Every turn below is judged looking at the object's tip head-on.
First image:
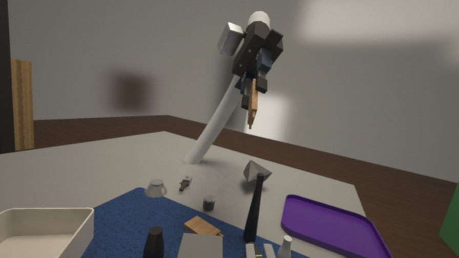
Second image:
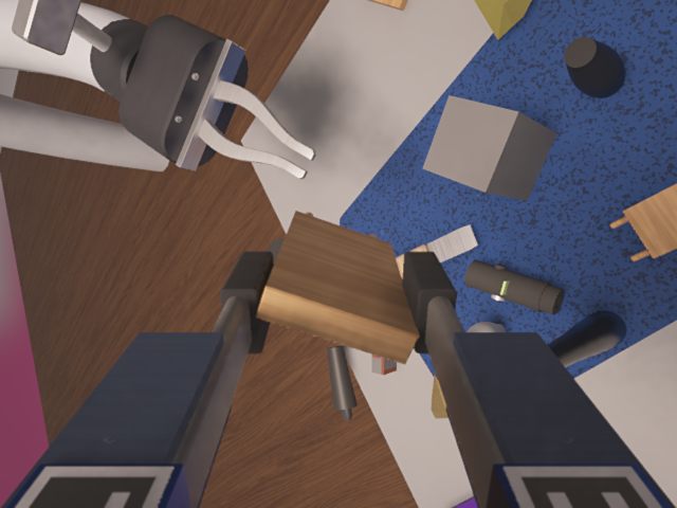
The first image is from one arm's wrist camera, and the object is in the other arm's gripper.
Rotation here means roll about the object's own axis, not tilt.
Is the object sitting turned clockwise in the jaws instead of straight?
No

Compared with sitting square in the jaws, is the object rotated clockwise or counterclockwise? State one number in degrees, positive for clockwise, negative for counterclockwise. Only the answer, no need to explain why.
-20
